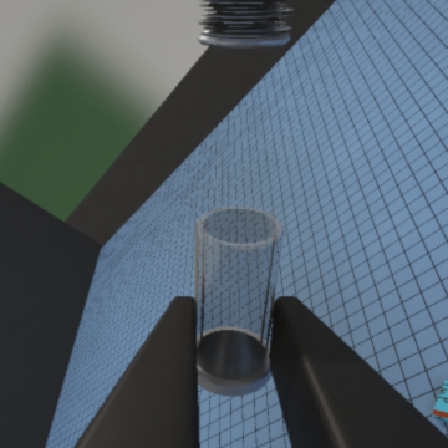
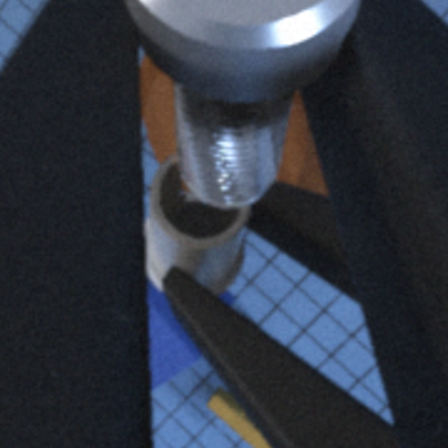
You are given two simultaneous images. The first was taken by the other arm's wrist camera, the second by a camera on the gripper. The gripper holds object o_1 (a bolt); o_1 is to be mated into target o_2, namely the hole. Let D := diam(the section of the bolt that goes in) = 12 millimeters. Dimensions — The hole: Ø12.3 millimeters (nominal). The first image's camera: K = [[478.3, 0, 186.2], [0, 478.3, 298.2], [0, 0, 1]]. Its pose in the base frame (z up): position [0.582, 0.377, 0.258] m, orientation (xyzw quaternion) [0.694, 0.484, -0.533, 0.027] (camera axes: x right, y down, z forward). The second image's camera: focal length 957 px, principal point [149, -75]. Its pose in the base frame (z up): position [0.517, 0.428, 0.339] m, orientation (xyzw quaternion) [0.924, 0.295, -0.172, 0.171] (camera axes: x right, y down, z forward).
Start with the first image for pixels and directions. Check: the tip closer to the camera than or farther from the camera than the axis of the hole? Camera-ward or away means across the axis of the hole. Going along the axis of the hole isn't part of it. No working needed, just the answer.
Closer

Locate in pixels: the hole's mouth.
[239, 225]

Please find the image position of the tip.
[242, 42]

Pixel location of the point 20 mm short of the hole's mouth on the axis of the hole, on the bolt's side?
[249, 99]

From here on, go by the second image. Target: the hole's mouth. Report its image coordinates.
[201, 195]

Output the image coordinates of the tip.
[228, 159]

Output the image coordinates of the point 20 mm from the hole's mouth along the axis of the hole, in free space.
[208, 150]

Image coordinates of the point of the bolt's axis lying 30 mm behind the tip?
[236, 49]

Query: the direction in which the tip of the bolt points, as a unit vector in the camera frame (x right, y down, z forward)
[0.05, 0.54, 0.84]

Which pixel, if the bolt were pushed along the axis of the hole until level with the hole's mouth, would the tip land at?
[214, 221]

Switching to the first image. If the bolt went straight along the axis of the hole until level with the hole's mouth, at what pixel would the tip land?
[230, 236]
